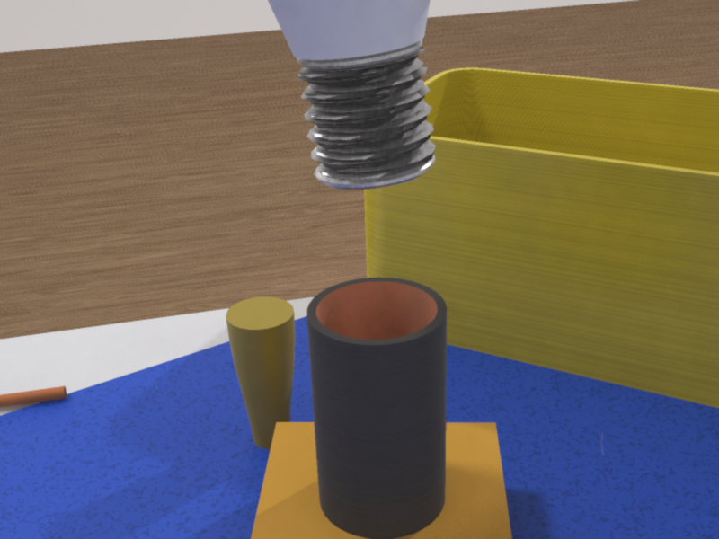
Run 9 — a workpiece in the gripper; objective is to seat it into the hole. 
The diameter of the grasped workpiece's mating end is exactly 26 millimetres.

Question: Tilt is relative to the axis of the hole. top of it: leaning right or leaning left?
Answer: left

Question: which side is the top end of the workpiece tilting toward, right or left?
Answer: left

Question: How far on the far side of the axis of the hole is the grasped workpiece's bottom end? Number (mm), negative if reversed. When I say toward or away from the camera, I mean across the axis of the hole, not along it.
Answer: 0.6

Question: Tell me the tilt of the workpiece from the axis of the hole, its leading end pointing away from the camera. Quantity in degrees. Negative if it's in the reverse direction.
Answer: -3

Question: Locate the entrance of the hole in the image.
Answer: (376, 308)

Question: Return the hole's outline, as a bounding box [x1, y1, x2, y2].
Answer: [316, 281, 436, 339]

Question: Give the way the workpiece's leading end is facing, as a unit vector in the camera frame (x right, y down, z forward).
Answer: [0.14, 0.91, 0.39]

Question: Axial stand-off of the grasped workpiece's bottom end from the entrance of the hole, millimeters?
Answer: 32.5 mm

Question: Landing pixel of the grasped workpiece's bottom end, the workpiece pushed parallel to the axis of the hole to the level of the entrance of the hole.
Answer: (379, 307)

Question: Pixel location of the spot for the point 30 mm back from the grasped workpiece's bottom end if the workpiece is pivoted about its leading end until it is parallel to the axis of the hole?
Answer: (371, 24)
